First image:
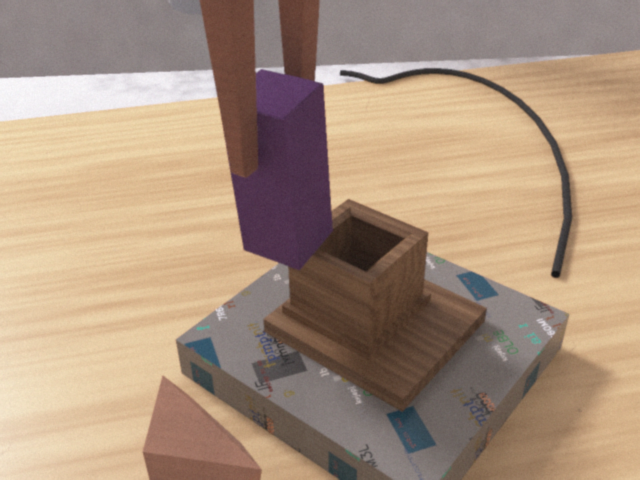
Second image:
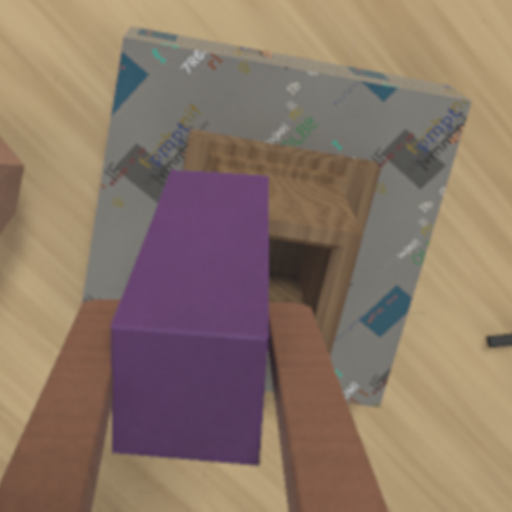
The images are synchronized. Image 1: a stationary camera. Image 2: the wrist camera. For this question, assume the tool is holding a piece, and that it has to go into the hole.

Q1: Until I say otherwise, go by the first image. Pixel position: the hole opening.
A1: (358, 237)
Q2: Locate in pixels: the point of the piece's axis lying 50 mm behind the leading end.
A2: (272, 103)
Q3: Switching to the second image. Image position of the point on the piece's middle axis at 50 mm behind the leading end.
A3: (189, 380)
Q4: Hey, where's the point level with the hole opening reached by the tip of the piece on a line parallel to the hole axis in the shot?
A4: (217, 214)
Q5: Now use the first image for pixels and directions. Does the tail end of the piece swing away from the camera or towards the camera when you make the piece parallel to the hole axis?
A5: away
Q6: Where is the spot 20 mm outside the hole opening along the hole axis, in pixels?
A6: (359, 184)
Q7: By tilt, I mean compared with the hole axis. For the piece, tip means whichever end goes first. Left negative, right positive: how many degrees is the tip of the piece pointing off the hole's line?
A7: 3°
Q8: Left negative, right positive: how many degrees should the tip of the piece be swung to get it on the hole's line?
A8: -3°
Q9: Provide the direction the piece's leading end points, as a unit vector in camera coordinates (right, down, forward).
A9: [0.06, 0.76, 0.65]
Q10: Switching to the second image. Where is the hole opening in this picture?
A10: (276, 287)
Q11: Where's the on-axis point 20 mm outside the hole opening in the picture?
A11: (286, 346)
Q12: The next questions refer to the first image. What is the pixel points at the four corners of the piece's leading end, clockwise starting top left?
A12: (278, 213), (332, 231), (299, 271), (243, 251)
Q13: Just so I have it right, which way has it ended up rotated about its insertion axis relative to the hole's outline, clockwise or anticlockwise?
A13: Anticlockwise
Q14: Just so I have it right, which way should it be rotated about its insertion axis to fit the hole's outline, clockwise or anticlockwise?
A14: Clockwise
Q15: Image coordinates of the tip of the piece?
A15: (288, 241)
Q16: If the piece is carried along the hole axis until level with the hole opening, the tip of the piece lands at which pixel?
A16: (288, 243)
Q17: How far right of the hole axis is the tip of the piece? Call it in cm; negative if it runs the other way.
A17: -2.2
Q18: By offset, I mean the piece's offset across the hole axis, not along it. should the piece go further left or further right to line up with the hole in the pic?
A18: further right
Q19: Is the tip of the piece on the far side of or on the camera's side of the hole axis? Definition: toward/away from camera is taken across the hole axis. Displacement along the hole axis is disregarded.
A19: camera's side
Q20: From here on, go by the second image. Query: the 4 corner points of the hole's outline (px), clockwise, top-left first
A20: (238, 236), (334, 252), (312, 336), (219, 321)
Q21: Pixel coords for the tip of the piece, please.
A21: (217, 216)
